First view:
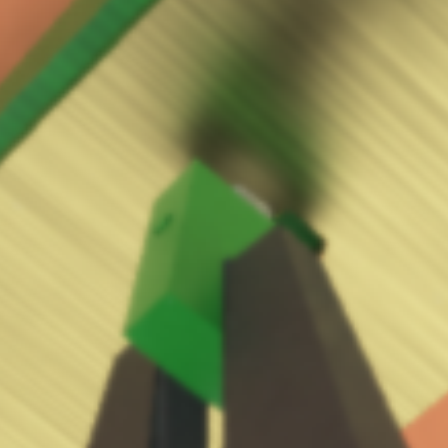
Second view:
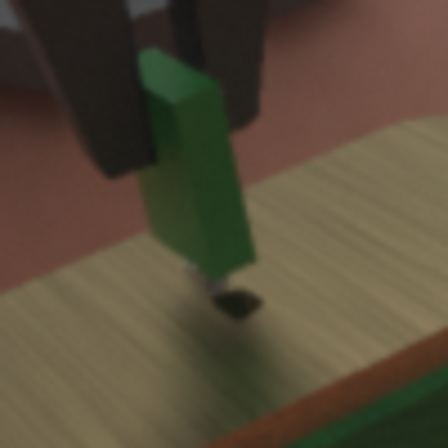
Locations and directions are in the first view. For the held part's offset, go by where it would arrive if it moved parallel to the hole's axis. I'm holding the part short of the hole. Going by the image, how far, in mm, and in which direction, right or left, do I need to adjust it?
5.5 mm, right
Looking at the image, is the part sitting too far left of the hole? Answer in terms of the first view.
Yes
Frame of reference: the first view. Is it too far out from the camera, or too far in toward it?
Too far in toward the camera, 3.4 mm.
